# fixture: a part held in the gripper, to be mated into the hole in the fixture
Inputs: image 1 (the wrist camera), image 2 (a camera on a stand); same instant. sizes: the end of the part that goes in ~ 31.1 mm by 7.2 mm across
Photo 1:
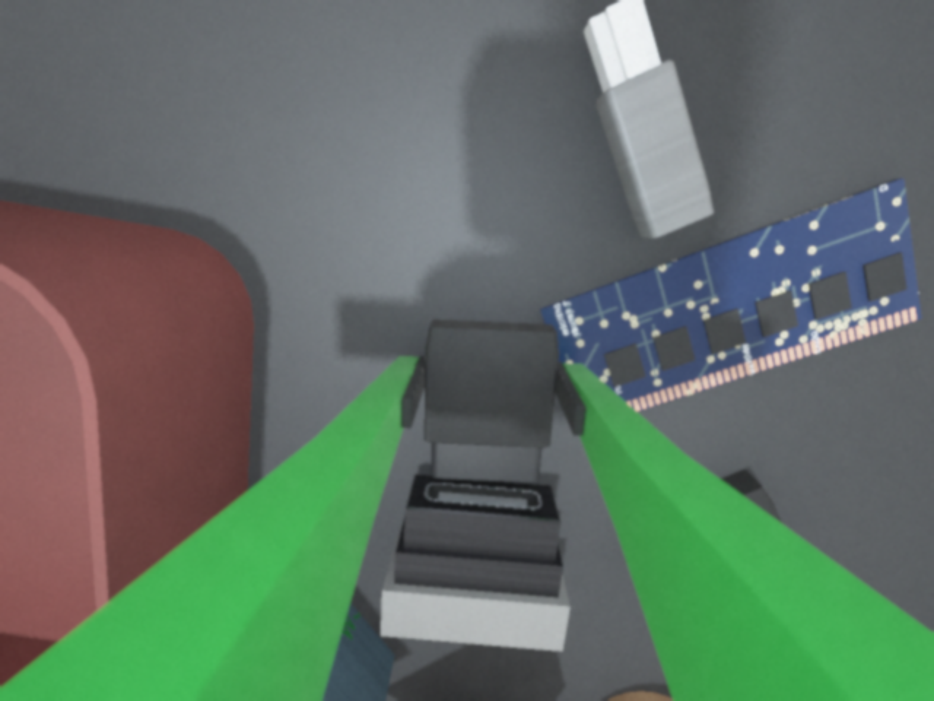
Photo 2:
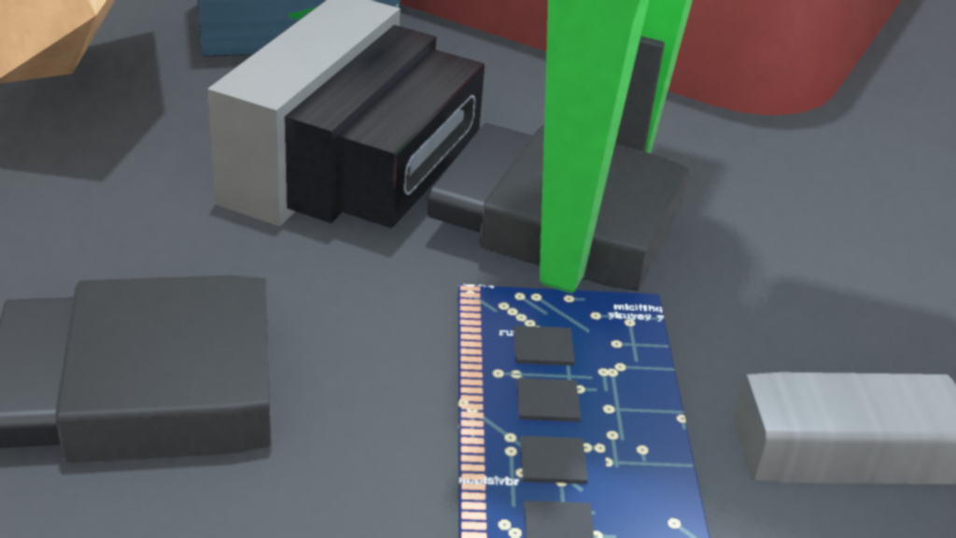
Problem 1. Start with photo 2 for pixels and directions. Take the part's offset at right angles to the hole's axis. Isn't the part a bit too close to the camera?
No
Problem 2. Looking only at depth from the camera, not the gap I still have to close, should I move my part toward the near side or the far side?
Toward the near side.
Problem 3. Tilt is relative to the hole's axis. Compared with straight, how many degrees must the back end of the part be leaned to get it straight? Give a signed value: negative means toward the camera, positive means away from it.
-2°
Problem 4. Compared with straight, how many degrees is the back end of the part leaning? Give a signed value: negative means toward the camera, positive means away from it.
+2°
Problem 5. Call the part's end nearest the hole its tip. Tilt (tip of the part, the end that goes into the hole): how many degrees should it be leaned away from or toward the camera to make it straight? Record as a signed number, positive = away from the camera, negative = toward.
2°
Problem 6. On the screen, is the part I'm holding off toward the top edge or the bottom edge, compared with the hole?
bottom
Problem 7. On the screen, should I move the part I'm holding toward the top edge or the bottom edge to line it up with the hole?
top
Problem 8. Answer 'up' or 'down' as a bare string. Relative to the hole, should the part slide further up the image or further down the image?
up
